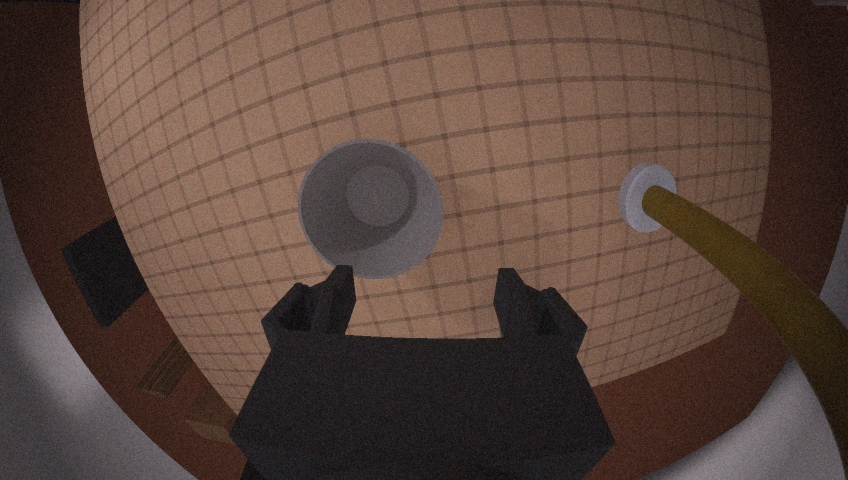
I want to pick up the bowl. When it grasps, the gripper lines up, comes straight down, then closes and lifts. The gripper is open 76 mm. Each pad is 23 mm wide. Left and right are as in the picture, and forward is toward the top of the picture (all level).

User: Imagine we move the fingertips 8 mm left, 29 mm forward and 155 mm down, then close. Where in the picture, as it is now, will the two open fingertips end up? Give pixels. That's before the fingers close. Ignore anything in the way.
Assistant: (378, 170) and (457, 171)

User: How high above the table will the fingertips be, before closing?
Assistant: 35 mm

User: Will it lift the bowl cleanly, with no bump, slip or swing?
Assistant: No

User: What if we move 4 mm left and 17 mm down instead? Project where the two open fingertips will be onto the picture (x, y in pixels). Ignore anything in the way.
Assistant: (353, 268) and (483, 270)

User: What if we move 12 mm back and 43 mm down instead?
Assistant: (369, 265) and (481, 267)

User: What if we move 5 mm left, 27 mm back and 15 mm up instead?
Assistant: (346, 339) and (485, 342)
